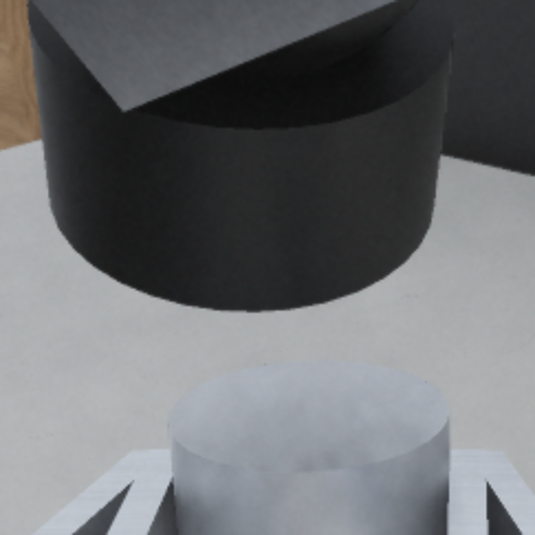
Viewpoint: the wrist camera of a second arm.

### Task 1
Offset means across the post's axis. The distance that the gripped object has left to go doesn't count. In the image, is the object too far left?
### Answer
Yes

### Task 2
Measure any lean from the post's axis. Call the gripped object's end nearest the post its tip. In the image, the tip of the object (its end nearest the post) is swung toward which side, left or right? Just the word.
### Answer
left

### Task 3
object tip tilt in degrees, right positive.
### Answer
-4

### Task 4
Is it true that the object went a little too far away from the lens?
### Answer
Yes

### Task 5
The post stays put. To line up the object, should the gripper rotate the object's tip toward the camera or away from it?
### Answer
Rotate the tip 21° toward the camera.

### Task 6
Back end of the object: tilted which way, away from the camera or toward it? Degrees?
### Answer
Toward the camera, 21°

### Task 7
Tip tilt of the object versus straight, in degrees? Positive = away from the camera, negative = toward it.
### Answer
+21°
